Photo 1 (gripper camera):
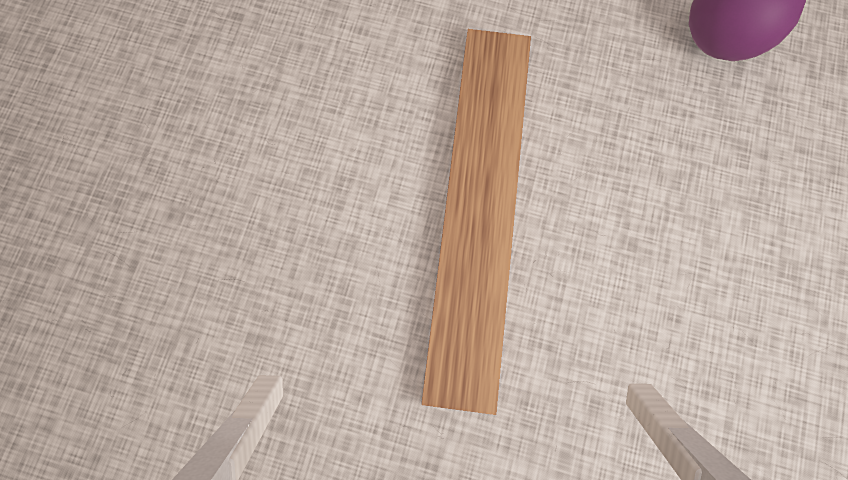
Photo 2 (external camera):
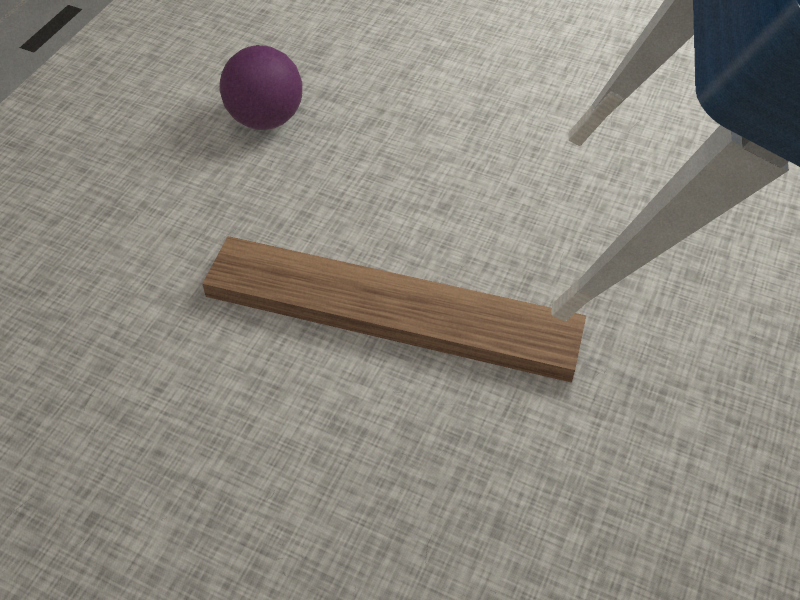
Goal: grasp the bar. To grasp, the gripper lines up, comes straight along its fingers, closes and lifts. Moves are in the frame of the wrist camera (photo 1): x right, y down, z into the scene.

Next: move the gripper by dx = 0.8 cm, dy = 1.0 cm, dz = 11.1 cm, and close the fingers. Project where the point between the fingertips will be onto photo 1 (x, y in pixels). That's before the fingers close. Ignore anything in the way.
[456, 340]

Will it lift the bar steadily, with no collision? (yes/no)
yes

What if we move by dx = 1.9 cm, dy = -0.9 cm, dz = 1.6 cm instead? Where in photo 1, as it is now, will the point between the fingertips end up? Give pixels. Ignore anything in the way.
[511, 347]

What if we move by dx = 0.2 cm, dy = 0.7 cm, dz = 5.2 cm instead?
[451, 364]

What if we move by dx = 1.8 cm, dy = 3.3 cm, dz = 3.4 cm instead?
[499, 451]

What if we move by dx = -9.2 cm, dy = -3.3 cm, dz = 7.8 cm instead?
[240, 260]

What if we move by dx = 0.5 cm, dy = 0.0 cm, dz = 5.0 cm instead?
[459, 348]

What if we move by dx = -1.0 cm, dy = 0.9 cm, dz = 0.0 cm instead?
[420, 420]
